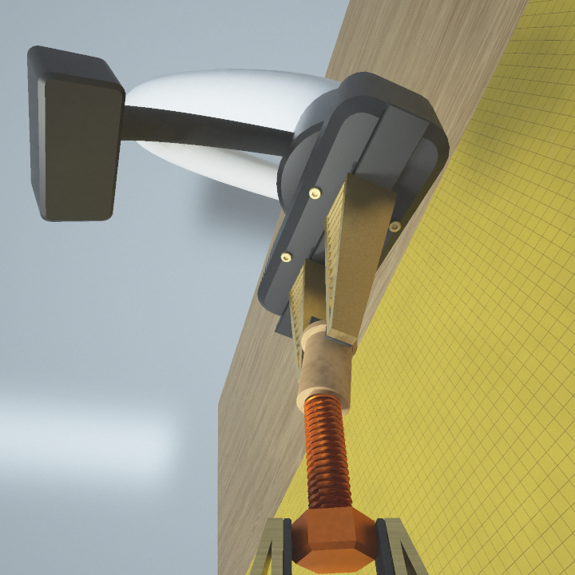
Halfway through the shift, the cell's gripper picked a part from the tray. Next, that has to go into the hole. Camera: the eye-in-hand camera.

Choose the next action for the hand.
Tilt the part's rear end 8.8 deg to the left, pivoting on its tip. Move the part 0.19 cm away from the viewer. Then guide it straight in.
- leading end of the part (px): (322, 404)
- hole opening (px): (323, 405)
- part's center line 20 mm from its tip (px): (328, 478)
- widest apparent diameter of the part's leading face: 36 px
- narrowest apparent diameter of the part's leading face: 21 px
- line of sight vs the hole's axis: 53.3 deg
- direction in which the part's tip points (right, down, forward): [0.00, -0.64, 0.77]
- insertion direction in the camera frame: [0.15, -0.60, 0.78]
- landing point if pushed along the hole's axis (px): (322, 401)
